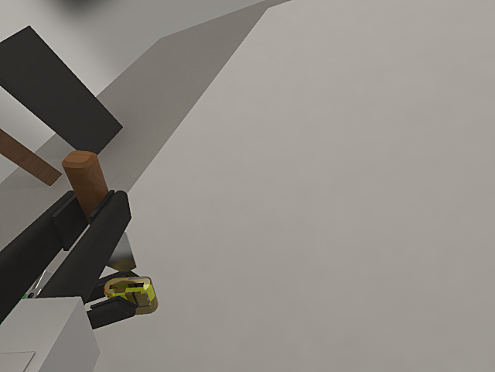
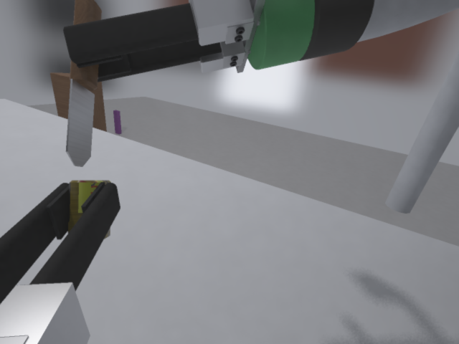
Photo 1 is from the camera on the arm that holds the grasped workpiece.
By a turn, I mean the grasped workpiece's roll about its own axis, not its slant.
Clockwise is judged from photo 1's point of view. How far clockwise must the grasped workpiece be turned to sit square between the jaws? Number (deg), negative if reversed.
-5
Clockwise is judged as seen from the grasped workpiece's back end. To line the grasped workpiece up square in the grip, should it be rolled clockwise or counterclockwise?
counterclockwise
